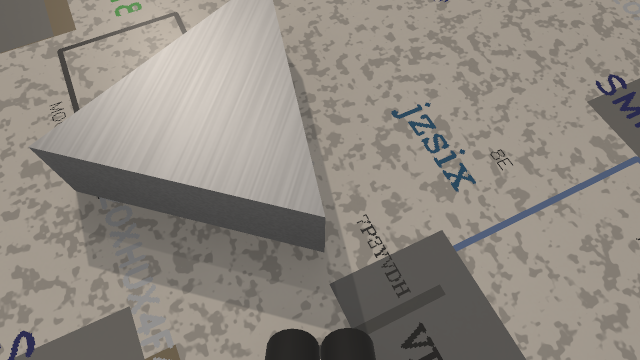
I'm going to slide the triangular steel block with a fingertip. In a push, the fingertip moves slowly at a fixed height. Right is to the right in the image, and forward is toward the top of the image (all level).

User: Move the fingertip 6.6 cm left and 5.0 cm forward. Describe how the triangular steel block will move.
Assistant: It slides, and turns clockwise by about 15° (seen from above).
